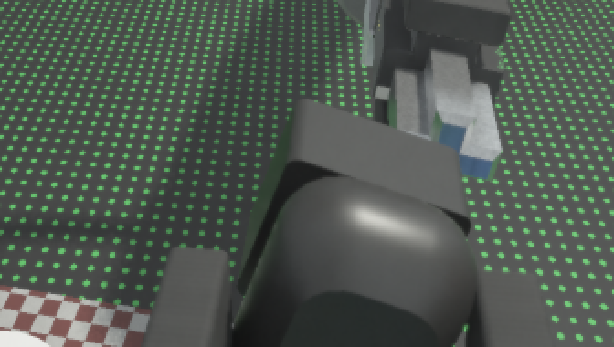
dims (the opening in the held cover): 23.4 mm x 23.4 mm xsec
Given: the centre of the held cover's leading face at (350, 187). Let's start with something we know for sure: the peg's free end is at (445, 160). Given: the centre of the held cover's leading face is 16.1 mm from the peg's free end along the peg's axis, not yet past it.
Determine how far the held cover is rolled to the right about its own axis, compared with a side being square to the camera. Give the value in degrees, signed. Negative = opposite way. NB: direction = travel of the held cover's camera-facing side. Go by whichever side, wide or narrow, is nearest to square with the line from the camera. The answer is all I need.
19
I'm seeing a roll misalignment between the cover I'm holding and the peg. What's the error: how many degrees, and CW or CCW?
10° CW
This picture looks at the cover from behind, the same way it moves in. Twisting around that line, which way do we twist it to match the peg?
Counterclockwise.
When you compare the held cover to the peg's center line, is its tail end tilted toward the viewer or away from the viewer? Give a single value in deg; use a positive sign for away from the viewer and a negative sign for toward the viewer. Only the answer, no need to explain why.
-1
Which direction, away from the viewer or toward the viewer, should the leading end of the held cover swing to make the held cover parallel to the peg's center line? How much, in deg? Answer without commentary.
1° toward
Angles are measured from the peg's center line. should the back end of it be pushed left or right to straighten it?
left
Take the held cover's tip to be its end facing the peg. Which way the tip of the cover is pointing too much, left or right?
It points too much to the left.
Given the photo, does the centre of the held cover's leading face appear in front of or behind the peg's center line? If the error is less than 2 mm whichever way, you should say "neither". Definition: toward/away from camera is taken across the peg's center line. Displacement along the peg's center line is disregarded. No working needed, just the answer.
In front
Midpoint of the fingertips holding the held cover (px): (347, 314)
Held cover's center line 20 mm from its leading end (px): (349, 266)
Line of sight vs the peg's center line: 40°
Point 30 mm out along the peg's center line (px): (456, 273)
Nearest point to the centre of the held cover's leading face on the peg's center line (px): (450, 216)
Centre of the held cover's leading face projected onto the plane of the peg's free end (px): (353, 134)
